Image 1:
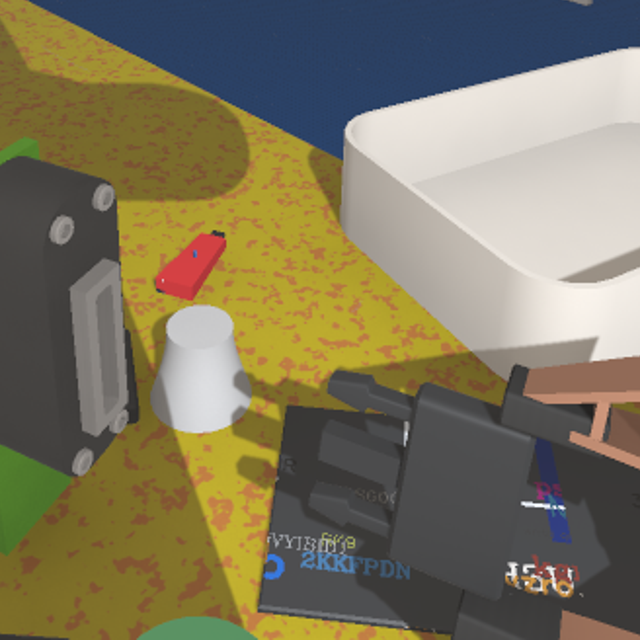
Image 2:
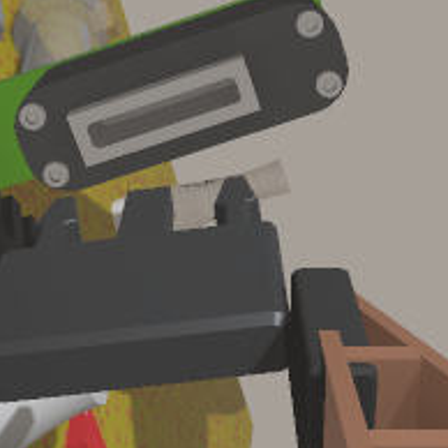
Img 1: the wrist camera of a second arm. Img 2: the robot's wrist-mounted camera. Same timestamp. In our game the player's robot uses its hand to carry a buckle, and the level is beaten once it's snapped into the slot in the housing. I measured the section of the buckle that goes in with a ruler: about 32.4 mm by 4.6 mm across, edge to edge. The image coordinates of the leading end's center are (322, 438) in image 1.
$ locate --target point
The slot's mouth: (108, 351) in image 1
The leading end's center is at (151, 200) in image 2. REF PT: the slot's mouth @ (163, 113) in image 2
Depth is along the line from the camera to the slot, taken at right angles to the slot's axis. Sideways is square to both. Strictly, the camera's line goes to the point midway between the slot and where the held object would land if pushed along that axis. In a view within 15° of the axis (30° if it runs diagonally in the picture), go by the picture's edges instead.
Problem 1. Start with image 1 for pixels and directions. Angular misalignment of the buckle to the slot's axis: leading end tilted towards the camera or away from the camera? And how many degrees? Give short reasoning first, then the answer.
If it were straight, the buckle would be seen about 75° from end-on
It's seen about 79° from end-on
Its rear end leans 79 - 75 = 4° away from the camera, so its leading end points towards the camera
=> 4 deg towards

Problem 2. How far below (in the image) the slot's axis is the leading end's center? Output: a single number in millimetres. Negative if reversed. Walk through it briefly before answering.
Leading end at (322, 438), slot at (108, 351)
Gap along the axis ≈ 53.5 mm
Pushed straight in, it lands at (102, 353)
Its miss has a component of 3.6 px down in the image
Scale that way ≈ 4.76 px/mm
Offset = 3.6 / 4.76 = 0.8 mm
=> 0.8

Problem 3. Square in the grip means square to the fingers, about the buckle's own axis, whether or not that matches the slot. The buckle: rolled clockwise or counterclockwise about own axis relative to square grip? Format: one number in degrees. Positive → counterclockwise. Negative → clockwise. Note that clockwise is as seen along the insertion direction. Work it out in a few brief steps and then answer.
Across its leading end, its midline runs from (312, 500) to (332, 373)
Square in the fingers, that would run from (308, 505) to (335, 369)
So it's rolled about 8° counterclockwise
=> 8

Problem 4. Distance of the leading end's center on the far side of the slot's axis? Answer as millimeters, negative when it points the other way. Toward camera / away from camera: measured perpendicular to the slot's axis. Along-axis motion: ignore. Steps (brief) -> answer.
Image 1: leading end at (322, 438), slot at (108, 351)
Image 2: leading end at (151, 200), slot at (163, 113)
Let g be the gap along the axis, d the offset away from image 1's camera, and s the offset downward in image 1
s ≈ 0.8 mm
In image 1 it looks 46.1 mm out along the axis: 0.88 g + 0.48 d = 46.1
In image 2 it looks 13.3 mm out along the axis: 0.29 g + 0.9 d - 0.33 s = 13.3
Solving: g = 53.6 mm, d = -2.2 mm
=> -2.2

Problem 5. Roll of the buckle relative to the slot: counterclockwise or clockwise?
clockwise

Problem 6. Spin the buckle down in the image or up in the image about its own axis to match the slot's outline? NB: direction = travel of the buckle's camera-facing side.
down
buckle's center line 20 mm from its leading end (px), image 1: (419, 474)
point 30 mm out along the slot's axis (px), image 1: (224, 396)
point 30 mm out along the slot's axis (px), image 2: (157, 160)
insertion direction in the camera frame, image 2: [-0.02, -0.22, 0.97]
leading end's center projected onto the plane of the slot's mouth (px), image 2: (164, 104)
